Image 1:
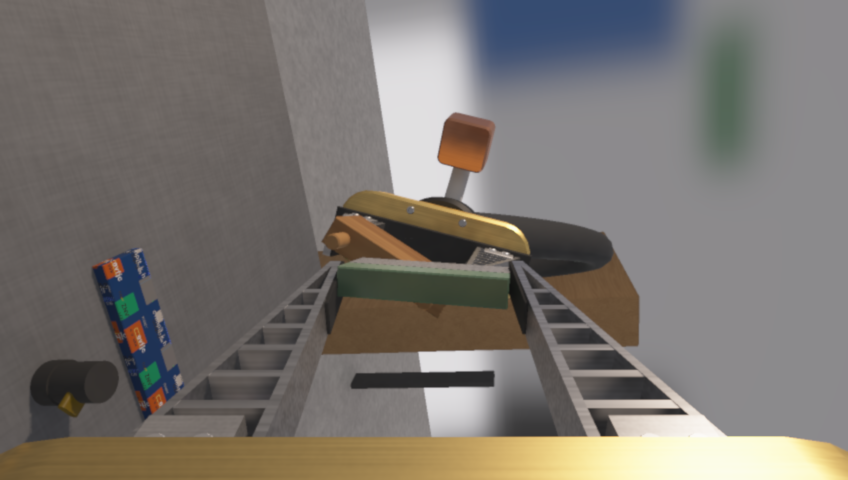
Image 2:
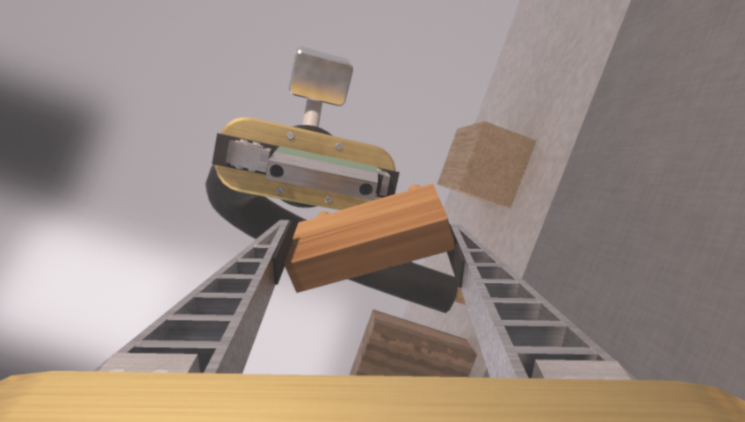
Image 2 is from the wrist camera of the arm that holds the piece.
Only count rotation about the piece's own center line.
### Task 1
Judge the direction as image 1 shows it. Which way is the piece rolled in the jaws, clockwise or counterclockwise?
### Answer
clockwise
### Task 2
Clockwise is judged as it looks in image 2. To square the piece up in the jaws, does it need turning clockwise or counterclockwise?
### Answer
clockwise
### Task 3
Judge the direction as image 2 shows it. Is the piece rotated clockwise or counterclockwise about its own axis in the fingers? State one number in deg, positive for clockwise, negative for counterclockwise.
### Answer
-18
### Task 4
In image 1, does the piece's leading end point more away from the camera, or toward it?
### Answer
toward
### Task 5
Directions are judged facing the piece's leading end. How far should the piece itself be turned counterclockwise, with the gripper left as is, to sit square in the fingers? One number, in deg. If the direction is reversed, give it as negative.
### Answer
18
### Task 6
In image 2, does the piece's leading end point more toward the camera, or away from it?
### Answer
away
